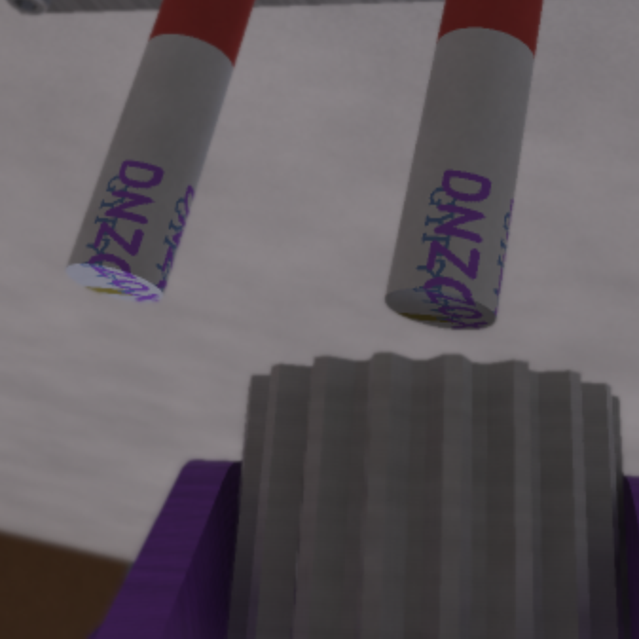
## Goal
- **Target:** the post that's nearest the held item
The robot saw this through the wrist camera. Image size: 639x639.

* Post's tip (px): (439, 310)
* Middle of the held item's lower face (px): (431, 395)
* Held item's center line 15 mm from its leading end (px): (426, 600)
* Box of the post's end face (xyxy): [384, 288, 495, 330]
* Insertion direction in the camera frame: [0.19, -0.85, 0.49]
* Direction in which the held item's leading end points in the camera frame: [0.05, -0.89, 0.45]
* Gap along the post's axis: 0.008 m
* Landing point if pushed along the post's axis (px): (447, 303)
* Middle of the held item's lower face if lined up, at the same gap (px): (424, 400)
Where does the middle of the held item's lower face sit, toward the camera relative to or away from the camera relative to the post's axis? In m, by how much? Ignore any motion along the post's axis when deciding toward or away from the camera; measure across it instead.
Toward, 0.002 m
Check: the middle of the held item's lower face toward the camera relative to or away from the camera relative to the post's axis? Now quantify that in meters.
Toward, 0.002 m
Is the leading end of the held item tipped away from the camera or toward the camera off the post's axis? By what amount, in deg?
Toward, 2.9°
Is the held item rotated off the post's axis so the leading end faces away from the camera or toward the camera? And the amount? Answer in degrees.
Toward, 2.9°
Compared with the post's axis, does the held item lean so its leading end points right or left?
Left
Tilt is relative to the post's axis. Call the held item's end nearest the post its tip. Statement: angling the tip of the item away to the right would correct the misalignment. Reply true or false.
true
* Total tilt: 9.0°
